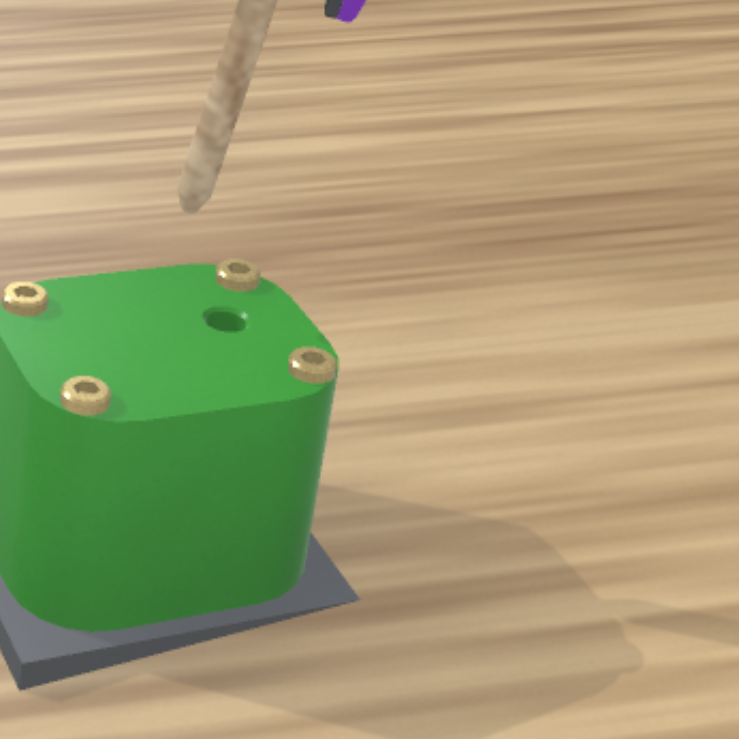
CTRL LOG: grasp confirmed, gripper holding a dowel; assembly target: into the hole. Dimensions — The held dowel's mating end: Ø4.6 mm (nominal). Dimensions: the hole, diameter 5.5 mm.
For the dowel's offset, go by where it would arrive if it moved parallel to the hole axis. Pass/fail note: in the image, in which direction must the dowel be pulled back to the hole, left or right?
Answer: Right
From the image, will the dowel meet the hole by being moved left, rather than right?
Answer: No
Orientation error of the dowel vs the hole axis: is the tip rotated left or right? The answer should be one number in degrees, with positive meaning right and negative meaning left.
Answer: -10
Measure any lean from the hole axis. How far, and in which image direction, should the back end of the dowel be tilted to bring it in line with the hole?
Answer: 10° to the left
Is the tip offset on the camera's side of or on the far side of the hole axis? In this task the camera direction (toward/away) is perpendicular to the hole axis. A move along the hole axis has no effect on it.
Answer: Far side
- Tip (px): x=188, y=209
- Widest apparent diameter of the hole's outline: 41 px
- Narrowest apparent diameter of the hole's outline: 21 px
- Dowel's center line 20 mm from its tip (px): x=232, y=76
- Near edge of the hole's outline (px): x=225, y=329
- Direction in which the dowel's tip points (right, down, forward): [-0.27, 0.87, 0.42]
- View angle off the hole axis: 59°
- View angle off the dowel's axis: 62°
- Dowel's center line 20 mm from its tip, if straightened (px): x=206, y=70
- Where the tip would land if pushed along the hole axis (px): x=176, y=300
